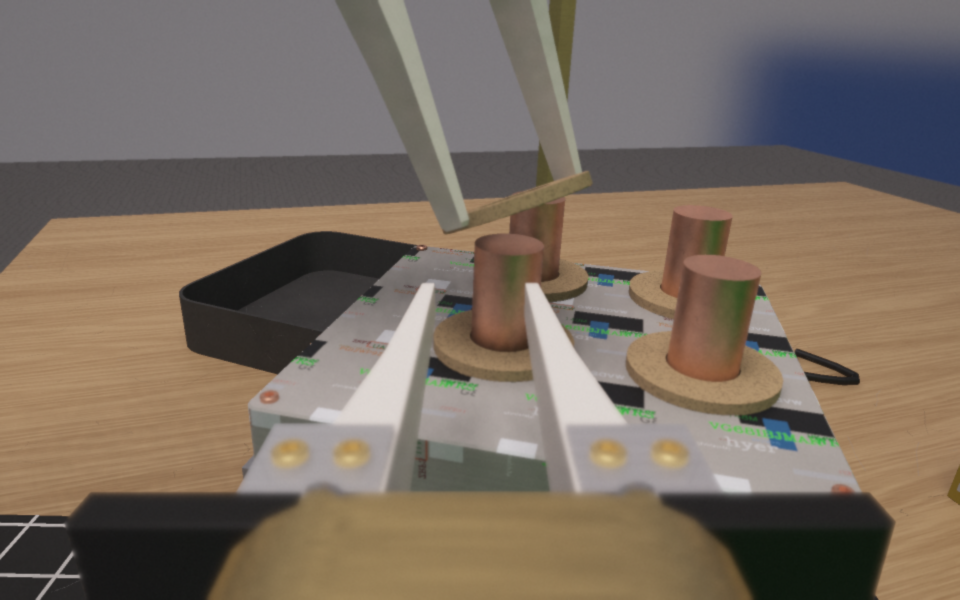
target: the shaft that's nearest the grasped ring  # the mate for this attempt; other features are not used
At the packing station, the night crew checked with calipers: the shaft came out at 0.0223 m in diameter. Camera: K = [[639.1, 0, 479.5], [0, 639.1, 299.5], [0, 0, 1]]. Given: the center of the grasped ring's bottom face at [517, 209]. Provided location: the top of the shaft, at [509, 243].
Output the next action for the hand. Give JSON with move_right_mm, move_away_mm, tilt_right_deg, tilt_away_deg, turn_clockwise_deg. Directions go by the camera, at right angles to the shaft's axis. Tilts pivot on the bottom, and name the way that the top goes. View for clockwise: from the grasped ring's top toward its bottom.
{"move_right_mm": -1.9, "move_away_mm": 3.7, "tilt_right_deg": 22, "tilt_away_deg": -12, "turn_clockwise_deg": 0}
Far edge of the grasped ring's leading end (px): [522, 204]
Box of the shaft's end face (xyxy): [474, 233, 544, 255]
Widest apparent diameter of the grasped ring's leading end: 157 px
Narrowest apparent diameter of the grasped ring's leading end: 7 px
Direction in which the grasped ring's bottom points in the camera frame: [0.32, 0.93, 0.16]
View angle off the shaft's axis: 72.0 deg
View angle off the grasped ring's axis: 87.6 deg
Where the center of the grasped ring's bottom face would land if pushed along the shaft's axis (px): [515, 247]
